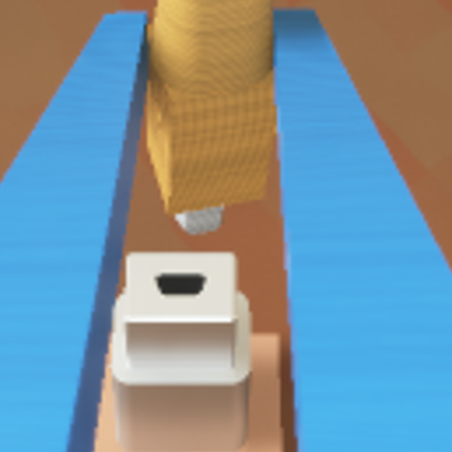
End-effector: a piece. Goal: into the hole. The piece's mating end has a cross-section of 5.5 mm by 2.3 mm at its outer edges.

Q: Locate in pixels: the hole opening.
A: (180, 284)
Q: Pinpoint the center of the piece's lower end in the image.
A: (201, 226)
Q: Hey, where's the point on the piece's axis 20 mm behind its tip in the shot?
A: (208, 110)
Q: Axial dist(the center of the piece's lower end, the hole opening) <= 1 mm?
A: no
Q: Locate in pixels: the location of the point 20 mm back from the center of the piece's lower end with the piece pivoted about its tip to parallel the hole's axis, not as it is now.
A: (200, 104)
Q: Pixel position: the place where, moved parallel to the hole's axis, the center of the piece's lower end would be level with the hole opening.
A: (201, 336)
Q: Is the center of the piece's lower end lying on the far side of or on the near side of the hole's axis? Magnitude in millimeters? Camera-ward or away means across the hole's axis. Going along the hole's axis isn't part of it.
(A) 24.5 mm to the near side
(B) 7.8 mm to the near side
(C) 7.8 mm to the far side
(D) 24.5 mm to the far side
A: B
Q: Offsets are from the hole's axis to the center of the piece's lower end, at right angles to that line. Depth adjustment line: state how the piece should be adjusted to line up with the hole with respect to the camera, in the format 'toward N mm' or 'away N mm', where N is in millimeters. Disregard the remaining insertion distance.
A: away 7.8 mm
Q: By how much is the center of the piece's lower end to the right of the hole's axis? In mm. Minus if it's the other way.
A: 2.5
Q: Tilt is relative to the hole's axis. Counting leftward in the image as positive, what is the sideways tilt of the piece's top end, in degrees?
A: -2.3°
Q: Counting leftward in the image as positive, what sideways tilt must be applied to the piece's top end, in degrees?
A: 2.3°
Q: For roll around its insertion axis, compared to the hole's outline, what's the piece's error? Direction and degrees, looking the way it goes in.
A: Counterclockwise 14.8°
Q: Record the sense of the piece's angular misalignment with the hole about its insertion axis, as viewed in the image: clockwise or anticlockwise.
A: anticlockwise
